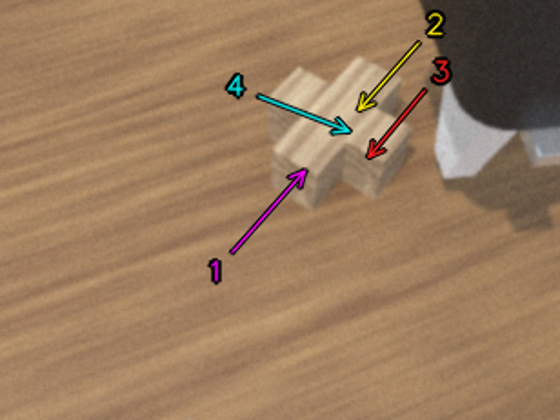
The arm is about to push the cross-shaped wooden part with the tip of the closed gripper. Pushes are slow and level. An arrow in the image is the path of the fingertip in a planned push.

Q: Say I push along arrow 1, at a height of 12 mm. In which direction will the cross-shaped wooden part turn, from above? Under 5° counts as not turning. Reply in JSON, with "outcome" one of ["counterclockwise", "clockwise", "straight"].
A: {"outcome": "straight"}
